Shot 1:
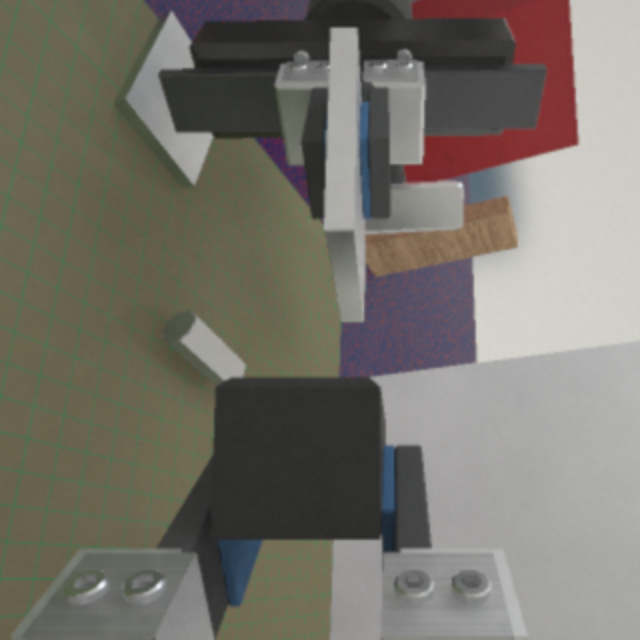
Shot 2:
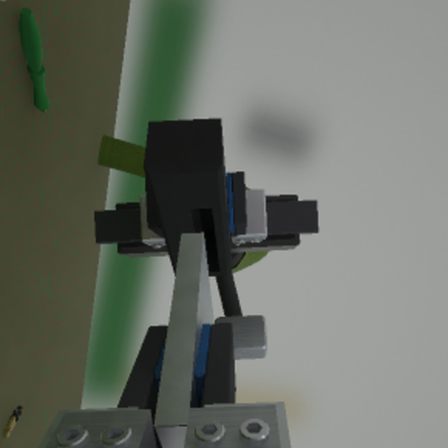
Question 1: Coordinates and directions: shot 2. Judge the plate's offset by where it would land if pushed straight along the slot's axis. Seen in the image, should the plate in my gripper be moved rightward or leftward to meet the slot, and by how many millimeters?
Rightward, 2.6 mm
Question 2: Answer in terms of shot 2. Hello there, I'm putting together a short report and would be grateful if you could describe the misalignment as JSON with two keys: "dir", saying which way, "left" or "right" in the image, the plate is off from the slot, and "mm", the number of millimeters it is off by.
{"dir": "left", "mm": 2.6}
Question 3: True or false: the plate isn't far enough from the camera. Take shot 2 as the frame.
True
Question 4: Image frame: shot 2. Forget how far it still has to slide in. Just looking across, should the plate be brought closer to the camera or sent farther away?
farther away
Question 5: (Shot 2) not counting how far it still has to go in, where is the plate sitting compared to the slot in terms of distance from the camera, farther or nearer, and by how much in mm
nearer, 20.3 mm
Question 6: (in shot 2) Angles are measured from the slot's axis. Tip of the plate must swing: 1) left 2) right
1
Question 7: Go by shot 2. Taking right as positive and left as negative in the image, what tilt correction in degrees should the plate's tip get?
-2°
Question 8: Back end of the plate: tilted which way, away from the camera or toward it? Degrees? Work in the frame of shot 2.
Toward the camera, 14°
